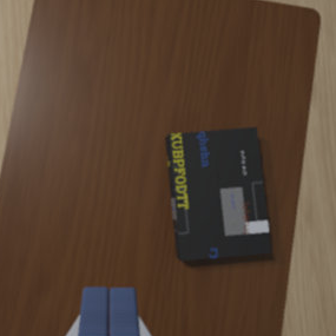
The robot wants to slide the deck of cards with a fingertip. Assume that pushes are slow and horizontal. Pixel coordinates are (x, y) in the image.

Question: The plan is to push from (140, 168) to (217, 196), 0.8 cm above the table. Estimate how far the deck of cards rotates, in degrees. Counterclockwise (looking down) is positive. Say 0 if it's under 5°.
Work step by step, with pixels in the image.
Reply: In the image, it goes mostly right.
The center of mass is at (216, 193).
The push's line passes through the center of mass.
Pushing right, through the center of mass, slides it with almost no turn.
Answer: 0
